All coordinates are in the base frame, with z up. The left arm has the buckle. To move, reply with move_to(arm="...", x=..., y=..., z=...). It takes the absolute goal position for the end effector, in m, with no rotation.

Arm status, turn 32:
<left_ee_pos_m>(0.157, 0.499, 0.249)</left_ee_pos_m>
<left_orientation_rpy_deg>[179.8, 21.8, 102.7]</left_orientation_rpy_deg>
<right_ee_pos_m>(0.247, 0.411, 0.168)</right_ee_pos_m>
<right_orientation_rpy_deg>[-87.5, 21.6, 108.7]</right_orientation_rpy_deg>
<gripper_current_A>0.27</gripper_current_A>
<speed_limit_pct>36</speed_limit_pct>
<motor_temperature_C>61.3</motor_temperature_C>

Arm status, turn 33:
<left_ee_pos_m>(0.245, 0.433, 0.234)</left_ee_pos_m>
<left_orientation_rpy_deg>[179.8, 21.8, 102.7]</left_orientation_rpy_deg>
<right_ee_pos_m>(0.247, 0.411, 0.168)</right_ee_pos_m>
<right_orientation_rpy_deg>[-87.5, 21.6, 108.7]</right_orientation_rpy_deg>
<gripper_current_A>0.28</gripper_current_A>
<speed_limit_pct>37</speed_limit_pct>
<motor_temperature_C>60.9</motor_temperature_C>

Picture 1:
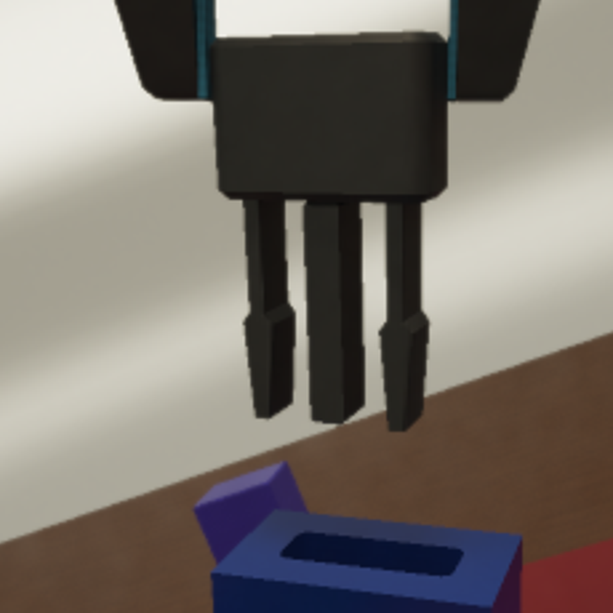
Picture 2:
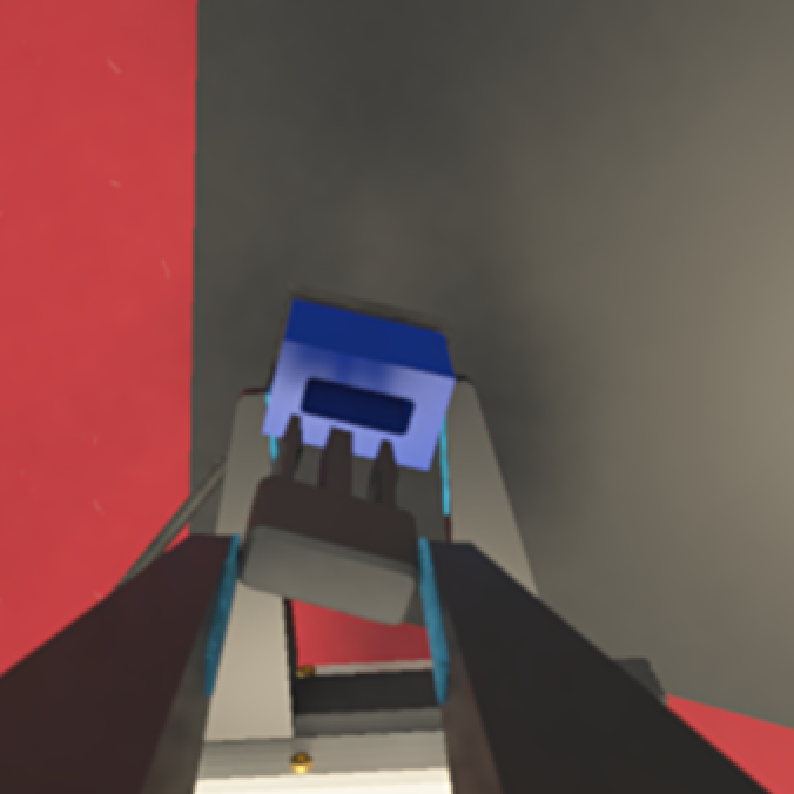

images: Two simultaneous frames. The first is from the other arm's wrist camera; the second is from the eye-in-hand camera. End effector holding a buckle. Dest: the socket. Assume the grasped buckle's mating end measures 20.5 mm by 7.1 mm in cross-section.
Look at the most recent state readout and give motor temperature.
60.9 C

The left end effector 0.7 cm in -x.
move_to(arm="left", x=0.238, y=0.433, z=0.234)
